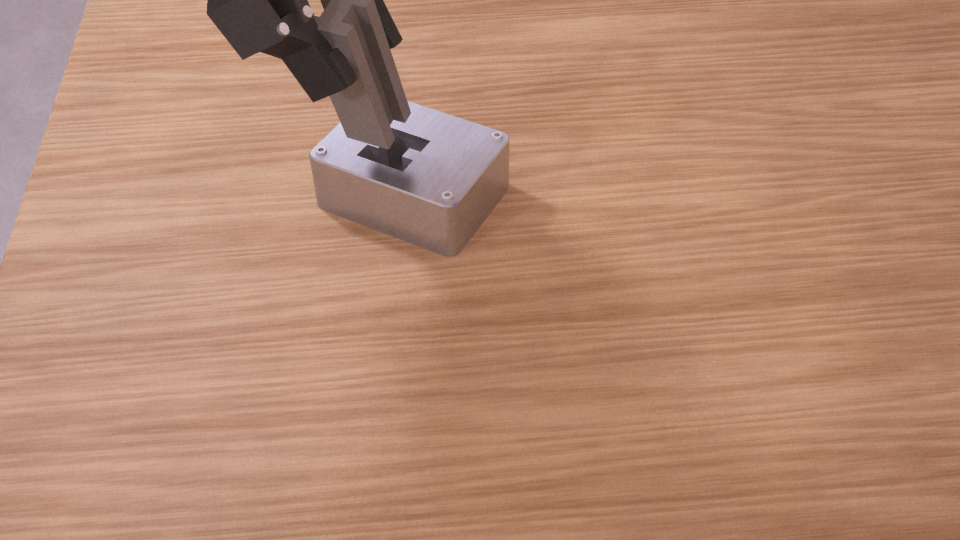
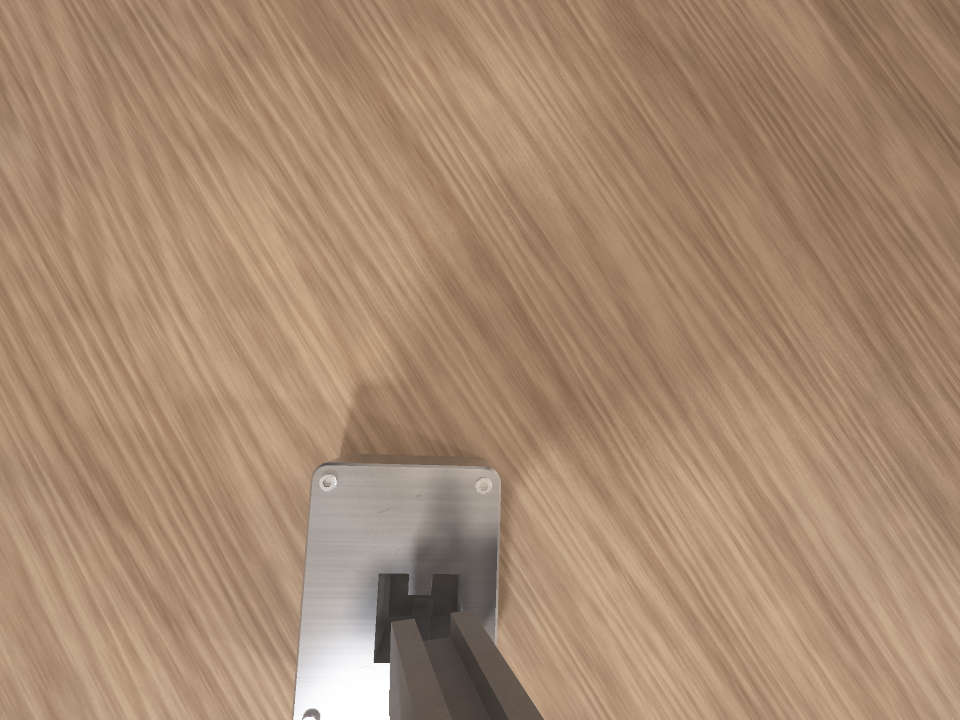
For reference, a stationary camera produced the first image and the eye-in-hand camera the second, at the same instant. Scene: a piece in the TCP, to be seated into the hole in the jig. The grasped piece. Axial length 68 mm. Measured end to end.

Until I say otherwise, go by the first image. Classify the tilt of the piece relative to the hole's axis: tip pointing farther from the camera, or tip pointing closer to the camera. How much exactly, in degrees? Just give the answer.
farther, 11.5 degrees

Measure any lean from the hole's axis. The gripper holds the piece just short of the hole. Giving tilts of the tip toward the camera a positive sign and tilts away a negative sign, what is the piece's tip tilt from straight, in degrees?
-11.5°

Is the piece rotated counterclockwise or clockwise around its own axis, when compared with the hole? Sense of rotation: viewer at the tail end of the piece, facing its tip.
counterclockwise

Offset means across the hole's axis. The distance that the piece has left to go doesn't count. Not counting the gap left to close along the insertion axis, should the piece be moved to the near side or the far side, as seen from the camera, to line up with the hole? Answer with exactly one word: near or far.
far

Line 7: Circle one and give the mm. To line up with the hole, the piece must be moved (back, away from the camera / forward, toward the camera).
Back, away from the camera, 1.9 mm

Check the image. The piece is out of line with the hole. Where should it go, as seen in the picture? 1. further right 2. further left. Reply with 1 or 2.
1

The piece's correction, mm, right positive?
5.5 mm

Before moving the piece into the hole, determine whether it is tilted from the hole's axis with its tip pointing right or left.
right

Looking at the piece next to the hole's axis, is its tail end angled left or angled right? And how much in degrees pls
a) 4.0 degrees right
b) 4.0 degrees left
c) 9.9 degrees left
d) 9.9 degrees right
c

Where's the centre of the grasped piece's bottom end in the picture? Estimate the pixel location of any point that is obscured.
[379, 125]

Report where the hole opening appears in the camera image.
[393, 148]

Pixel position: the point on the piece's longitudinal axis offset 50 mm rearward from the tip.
[348, 44]

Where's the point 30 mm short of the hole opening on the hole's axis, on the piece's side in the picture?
[389, 92]

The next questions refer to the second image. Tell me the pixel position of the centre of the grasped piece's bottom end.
[431, 659]

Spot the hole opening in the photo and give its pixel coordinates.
[418, 617]

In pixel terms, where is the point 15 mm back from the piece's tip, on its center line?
[446, 697]

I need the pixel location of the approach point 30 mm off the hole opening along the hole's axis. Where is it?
[407, 680]

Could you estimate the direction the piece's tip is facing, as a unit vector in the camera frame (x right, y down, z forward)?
[-0.32, 0.08, 0.94]

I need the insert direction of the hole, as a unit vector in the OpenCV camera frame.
[-0.06, 0.12, 0.99]

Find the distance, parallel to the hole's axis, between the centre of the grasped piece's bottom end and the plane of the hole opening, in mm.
14.8 mm

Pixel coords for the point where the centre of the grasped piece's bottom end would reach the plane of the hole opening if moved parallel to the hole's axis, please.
[434, 630]

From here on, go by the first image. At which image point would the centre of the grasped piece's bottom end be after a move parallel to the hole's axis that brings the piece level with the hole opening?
[381, 151]
